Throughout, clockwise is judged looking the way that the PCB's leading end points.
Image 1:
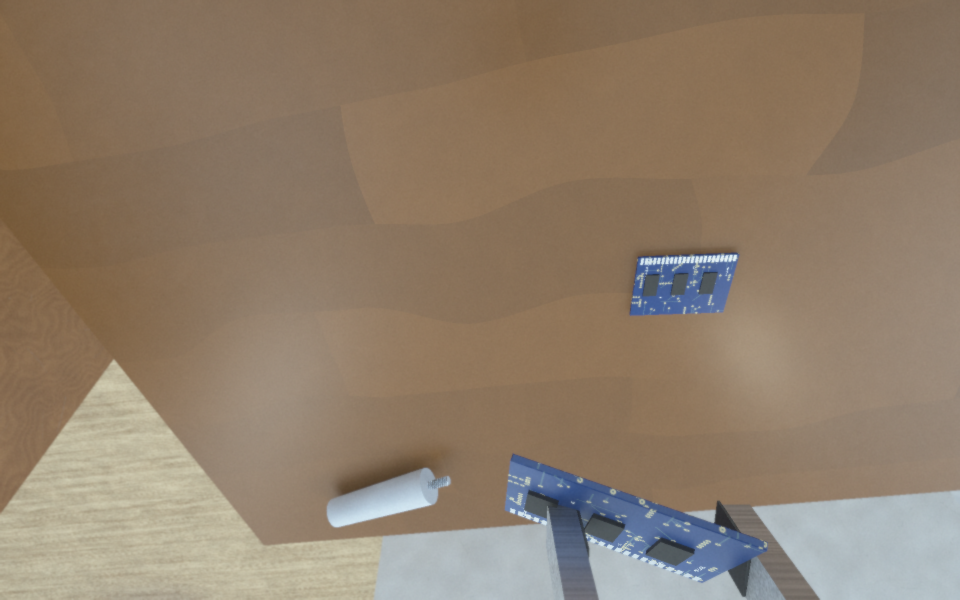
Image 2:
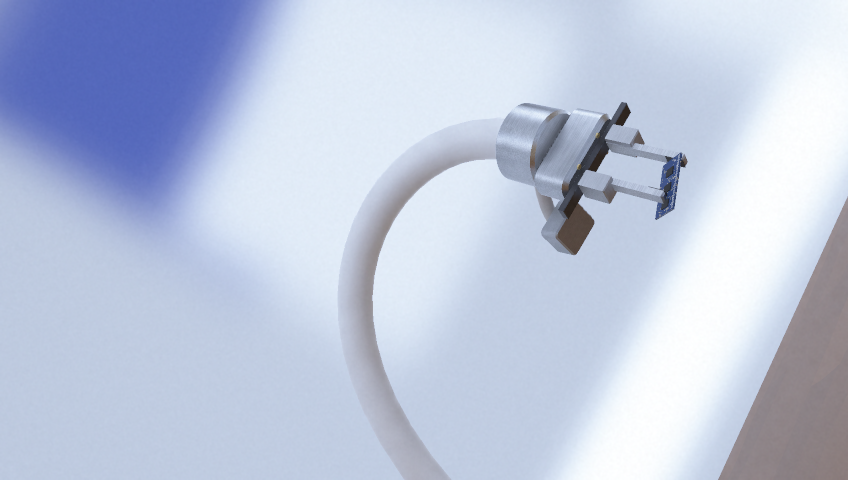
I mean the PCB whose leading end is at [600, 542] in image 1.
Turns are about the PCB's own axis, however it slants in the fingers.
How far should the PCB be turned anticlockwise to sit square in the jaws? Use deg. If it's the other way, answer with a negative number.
19.5

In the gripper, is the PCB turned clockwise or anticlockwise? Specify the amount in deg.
clockwise, 19.5°
